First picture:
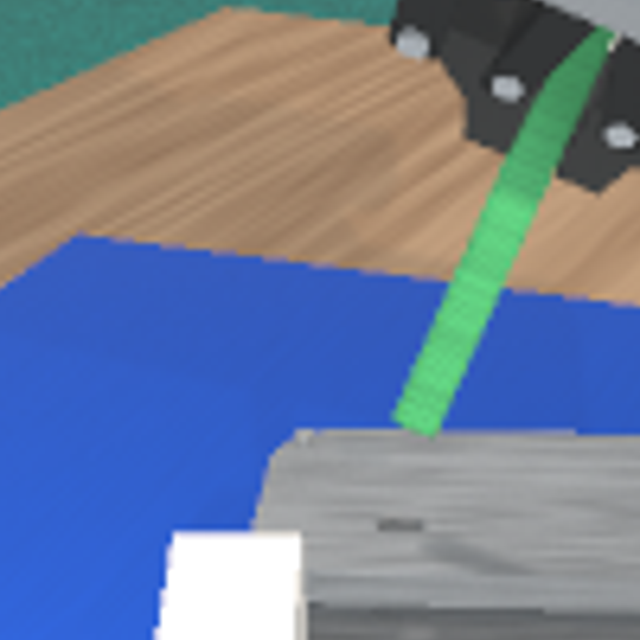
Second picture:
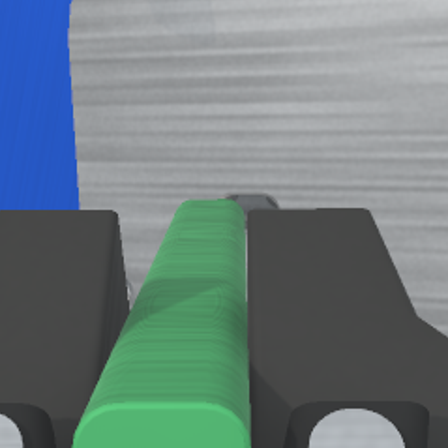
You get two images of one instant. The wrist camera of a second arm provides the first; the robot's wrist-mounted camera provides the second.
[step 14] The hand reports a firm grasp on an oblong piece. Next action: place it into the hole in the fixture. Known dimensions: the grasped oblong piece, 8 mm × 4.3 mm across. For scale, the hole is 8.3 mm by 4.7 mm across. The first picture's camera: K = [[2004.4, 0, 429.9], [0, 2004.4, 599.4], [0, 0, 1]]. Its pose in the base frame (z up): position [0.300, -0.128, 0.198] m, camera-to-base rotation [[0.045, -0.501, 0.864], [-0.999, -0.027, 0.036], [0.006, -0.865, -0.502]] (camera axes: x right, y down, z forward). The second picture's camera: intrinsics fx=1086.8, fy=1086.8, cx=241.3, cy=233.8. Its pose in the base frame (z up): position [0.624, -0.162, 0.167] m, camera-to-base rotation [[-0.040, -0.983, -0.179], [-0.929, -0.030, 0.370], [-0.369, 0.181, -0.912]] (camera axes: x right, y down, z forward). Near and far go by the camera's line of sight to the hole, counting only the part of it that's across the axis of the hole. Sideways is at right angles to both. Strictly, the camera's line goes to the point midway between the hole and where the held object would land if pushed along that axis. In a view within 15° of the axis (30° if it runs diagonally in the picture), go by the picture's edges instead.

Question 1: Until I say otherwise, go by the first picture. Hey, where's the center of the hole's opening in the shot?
[400, 524]

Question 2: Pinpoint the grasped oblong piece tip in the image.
[414, 426]

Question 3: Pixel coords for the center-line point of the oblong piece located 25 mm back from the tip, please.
[472, 295]

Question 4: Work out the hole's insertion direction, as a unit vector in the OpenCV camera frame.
[-0.01, 0.87, 0.50]

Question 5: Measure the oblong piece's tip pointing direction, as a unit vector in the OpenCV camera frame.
[-0.38, 0.81, 0.45]

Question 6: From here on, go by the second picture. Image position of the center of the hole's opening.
[247, 213]

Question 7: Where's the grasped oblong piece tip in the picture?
[209, 217]

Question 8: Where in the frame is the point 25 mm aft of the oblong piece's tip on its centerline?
[202, 254]

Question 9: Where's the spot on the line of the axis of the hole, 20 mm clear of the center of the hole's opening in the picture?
[183, 241]

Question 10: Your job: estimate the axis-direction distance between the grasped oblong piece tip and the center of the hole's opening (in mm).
17

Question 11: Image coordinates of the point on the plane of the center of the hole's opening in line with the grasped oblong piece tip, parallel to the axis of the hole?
[262, 195]

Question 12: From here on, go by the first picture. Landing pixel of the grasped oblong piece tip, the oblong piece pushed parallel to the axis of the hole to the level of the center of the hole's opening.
[413, 517]

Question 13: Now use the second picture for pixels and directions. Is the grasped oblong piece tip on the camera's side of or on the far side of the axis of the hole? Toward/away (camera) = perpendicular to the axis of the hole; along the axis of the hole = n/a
camera's side

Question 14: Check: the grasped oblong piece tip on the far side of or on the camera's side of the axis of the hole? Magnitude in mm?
3 mm to the camera's side

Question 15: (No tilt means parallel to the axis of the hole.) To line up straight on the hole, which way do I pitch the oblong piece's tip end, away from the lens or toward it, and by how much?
Toward the lens, 21°

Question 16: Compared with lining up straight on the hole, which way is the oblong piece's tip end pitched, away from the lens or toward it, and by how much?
Away from the lens, 21°
